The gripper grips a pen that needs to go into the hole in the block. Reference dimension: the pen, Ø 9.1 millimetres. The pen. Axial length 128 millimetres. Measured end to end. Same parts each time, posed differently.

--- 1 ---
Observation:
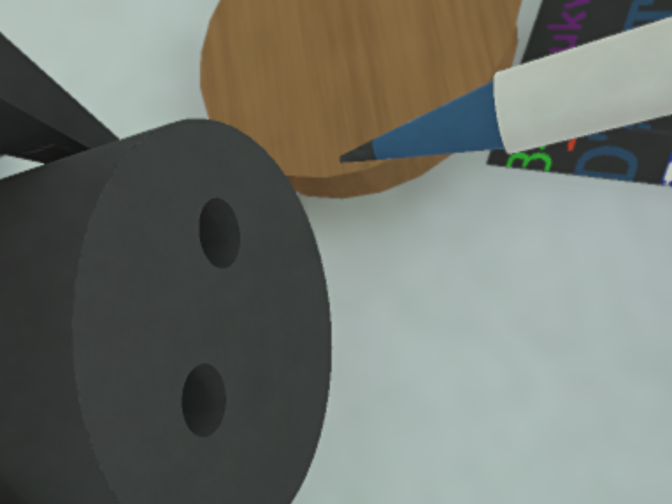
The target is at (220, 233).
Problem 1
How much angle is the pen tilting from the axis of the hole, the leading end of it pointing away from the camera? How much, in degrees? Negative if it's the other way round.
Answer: -5
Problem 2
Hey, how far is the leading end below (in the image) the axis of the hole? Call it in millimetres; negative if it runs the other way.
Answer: -6.4
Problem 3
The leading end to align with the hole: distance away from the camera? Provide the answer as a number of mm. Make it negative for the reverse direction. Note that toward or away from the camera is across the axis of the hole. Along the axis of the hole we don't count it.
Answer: -10.9
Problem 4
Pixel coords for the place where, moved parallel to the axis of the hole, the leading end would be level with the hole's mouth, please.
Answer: (255, 178)

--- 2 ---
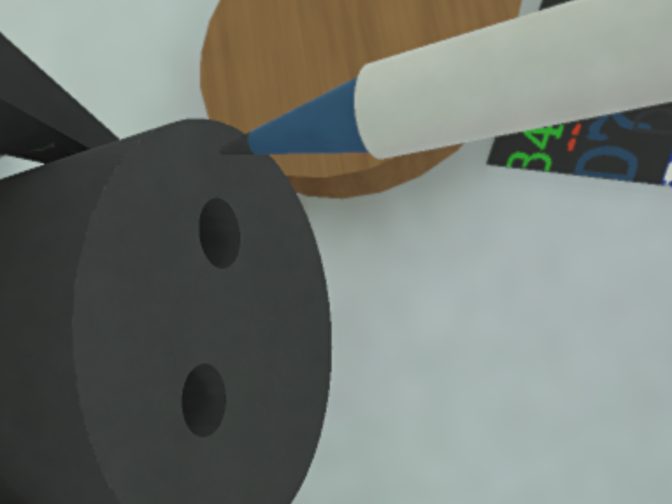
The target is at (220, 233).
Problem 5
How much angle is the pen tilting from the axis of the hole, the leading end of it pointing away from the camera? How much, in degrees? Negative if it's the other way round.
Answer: +2
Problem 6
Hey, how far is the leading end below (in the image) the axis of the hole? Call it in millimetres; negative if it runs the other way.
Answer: -10.0
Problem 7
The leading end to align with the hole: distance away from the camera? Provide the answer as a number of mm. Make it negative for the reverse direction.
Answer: +6.1
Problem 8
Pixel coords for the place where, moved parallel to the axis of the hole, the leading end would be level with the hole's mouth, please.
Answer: (178, 162)

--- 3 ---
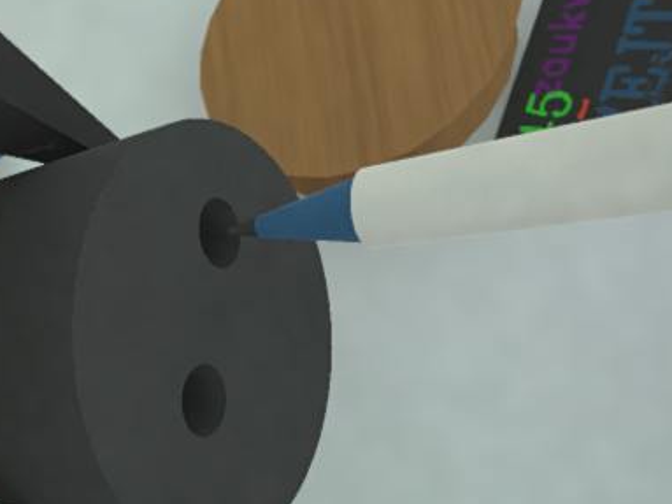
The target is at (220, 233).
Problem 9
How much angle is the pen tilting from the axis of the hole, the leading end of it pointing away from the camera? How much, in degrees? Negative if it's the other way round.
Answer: 0
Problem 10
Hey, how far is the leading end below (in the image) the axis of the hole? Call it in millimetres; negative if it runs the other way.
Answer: 0.0
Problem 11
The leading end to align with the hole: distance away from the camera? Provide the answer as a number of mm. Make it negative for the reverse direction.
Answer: 0.0
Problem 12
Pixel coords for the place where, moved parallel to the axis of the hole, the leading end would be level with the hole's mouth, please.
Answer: (220, 233)

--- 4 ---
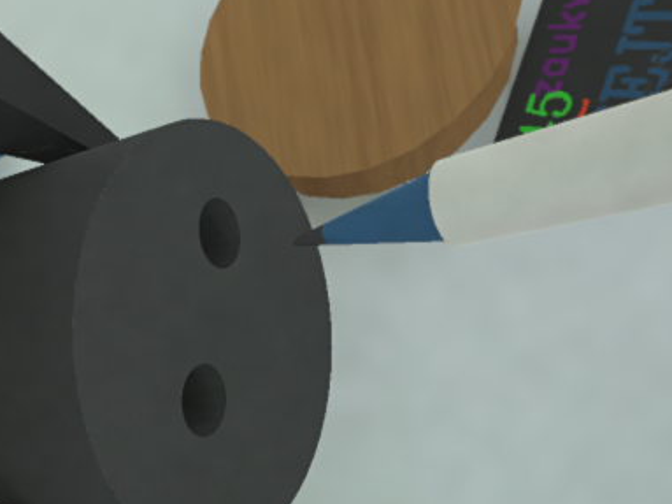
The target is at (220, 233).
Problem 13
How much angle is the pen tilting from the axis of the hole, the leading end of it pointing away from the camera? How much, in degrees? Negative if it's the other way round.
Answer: +5
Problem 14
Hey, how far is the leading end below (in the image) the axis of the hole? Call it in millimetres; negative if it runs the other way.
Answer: +2.6
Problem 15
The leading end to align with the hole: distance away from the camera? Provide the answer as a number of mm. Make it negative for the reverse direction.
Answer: -0.6
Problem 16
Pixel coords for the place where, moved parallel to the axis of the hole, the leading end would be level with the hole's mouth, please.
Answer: (225, 252)

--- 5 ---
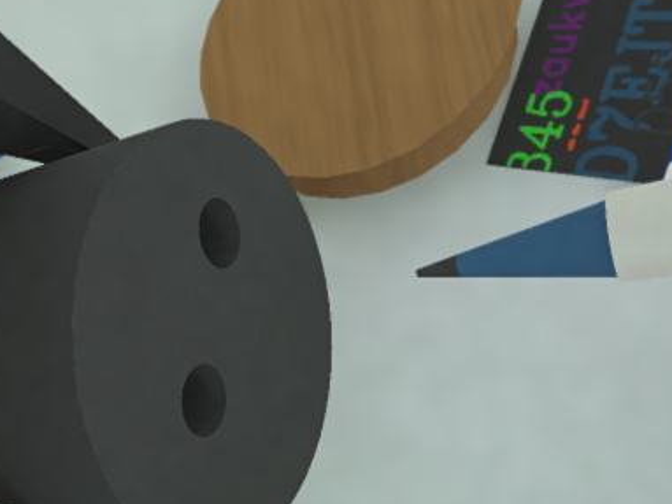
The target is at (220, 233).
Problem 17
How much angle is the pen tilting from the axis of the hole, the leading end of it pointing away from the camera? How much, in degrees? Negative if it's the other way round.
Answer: -2
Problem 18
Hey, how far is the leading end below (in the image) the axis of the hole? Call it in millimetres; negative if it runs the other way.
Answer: +8.1
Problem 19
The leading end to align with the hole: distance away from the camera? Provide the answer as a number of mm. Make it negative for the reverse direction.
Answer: -5.4
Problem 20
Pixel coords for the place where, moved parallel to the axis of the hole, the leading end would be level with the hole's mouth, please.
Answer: (248, 289)

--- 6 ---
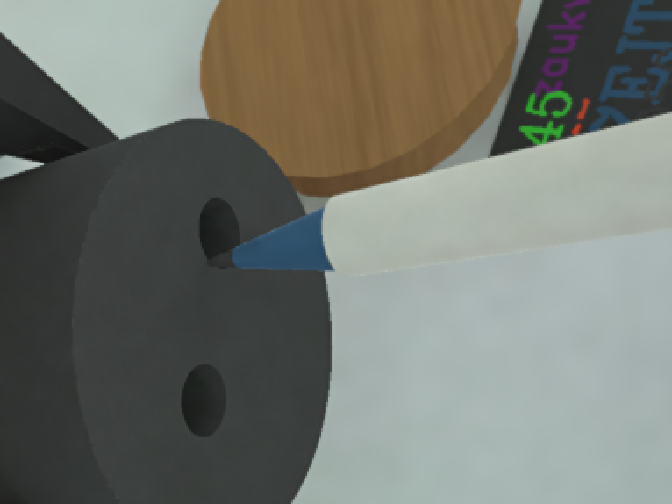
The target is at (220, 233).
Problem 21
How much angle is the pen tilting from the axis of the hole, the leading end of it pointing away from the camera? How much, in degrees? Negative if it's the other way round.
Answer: +2
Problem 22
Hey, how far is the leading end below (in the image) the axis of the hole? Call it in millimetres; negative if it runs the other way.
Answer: +3.7
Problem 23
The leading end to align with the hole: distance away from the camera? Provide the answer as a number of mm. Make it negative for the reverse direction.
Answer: +3.6
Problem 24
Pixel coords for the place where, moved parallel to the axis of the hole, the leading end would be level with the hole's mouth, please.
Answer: (208, 263)

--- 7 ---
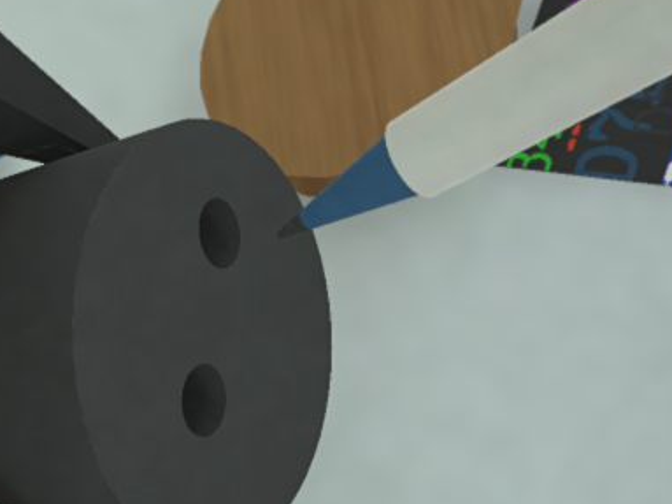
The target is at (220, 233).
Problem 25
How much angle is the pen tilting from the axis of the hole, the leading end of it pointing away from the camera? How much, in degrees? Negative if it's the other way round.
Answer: +5
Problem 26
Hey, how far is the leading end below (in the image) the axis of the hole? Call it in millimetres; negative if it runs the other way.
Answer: +1.5
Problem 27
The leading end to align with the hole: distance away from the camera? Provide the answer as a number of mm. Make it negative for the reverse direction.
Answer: -1.0
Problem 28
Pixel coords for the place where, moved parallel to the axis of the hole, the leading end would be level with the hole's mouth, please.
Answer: (225, 243)
